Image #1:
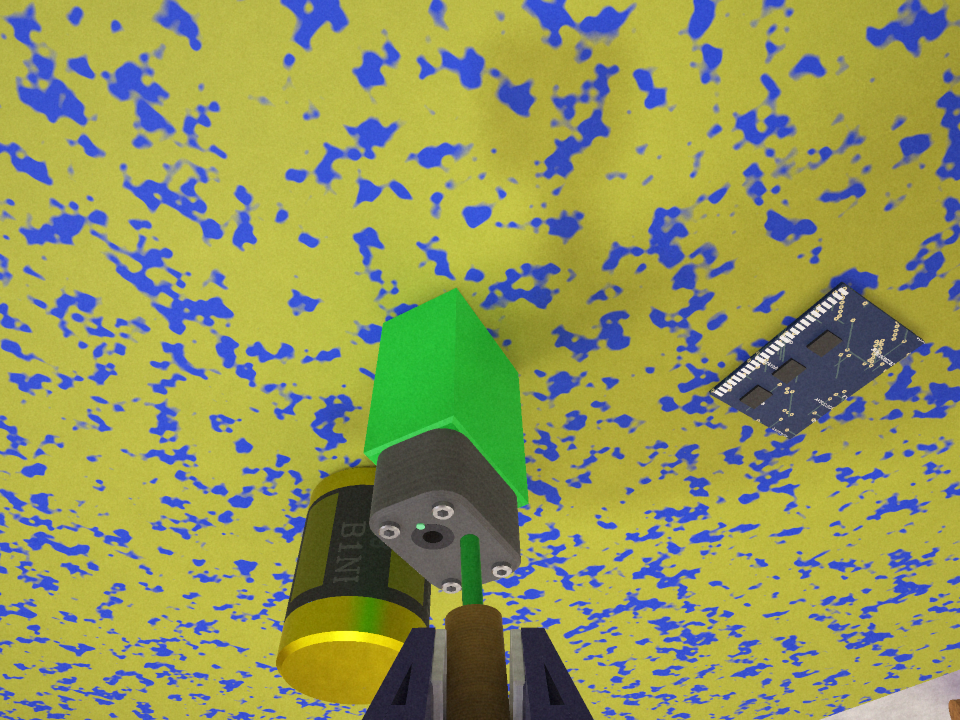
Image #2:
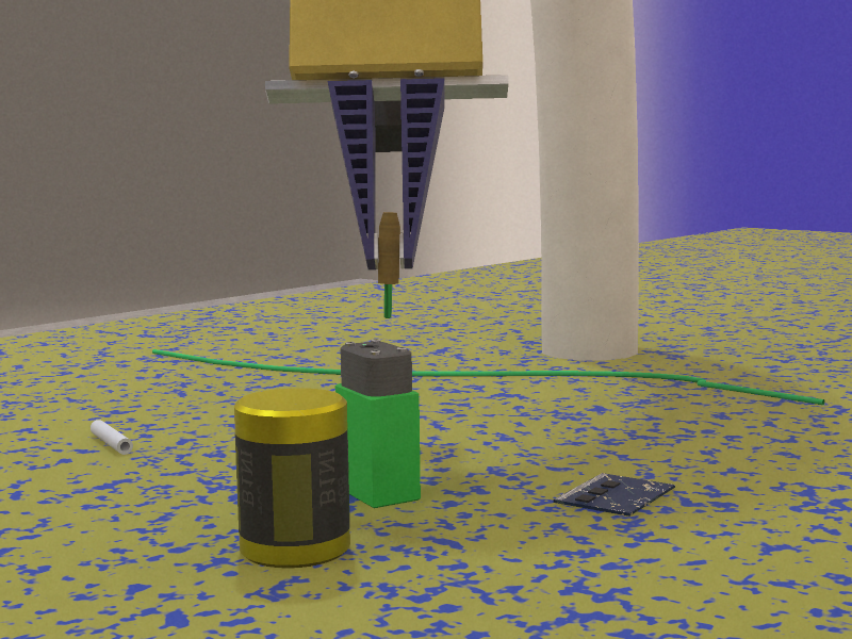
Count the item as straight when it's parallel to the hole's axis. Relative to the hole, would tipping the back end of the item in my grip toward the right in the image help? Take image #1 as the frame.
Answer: No
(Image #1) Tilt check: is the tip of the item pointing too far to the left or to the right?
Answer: left
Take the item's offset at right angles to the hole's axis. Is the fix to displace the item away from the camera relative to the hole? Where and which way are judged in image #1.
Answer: Yes
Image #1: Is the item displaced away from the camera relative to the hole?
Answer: No
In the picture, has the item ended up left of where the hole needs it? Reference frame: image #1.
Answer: No
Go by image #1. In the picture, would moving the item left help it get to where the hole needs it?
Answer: Yes
